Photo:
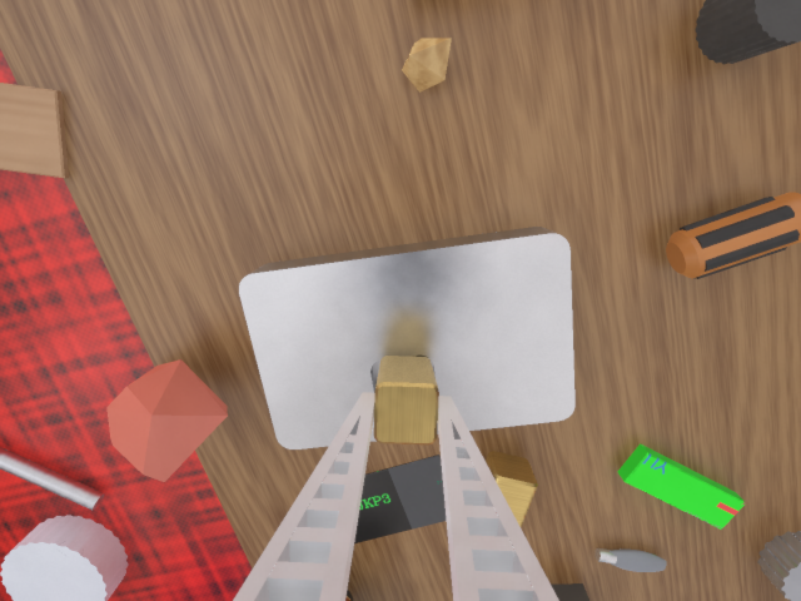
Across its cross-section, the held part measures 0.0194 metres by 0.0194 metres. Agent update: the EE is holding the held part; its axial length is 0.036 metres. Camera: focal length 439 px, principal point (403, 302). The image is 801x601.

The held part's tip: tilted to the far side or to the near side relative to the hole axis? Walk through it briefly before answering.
If it were straight, the held part would be seen about 27° from end-on
It's seen about 16° from end-on
Its tail end leans 27 - 16 = 11° to the near side, so its tip points to the far side
=> Far side
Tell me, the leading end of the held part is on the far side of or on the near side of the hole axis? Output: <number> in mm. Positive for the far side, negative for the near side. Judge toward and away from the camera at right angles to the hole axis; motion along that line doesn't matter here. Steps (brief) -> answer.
Tip at (405, 380), hole at (404, 386)
Gap along the axis ≈ 1.9 mm
Pushed straight in, it lands at (405, 378)
Its miss has a component of 8.1 px to the near side
Scale that way ≈ 2.32 px/mm
Offset = 8.1 / 2.32 = 3.5 mm
=> -3.5
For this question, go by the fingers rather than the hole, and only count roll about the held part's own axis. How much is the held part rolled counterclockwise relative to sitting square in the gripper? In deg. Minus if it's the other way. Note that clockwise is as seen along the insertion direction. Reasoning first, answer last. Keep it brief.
Across its tip, its midline runs from (382, 379) to (427, 381)
Square in the fingers, that would run from (382, 379) to (427, 381)
So it's rolled about 0°
=> 0
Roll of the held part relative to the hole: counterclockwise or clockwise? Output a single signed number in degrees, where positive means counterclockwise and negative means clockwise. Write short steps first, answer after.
Across its tip, its midline runs from (382, 379) to (427, 381)
Matched to the hole, that would run from (382, 383) to (427, 377)
So it's rolled about 10° clockwise
=> -10
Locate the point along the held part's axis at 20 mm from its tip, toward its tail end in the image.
(405, 397)
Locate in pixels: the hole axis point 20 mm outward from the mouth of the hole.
(403, 413)
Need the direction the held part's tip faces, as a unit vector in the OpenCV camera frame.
[-0.01, -0.11, 0.99]
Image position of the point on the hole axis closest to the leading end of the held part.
(404, 388)
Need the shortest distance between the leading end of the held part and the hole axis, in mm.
3.5
